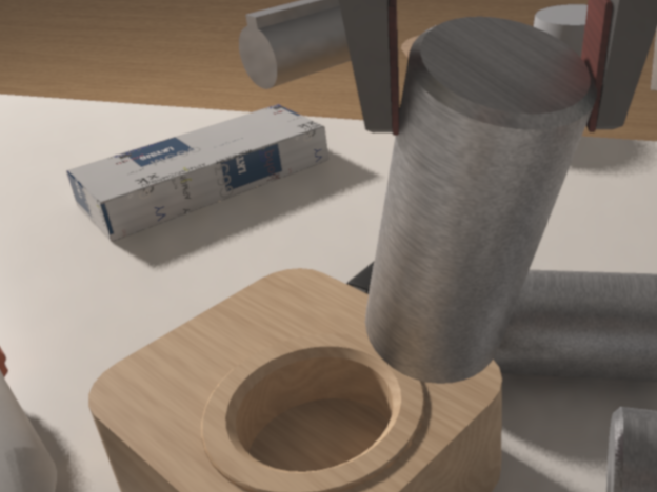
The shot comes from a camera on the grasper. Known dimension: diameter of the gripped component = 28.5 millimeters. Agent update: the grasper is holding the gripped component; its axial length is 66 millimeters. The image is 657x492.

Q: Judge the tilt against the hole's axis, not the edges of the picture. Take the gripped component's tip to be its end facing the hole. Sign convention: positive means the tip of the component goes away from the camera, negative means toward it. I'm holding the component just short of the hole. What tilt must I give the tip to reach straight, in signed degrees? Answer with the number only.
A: -16
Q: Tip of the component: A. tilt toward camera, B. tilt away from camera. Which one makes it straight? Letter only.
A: A
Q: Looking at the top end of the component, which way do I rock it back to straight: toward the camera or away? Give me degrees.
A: Away from the camera, 16°
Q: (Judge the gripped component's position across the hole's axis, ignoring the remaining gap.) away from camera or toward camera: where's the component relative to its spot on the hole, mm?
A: away from camera, 2.2 mm
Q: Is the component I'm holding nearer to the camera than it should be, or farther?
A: It's farther than it should be.
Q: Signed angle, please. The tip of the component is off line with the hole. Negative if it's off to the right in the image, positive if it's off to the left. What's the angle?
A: 10°
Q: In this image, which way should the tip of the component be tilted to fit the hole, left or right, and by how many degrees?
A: Right, 10 degrees
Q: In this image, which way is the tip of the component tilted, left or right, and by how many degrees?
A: Left, 10 degrees
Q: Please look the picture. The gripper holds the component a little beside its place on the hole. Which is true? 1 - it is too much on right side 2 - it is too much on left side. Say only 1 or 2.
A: 1
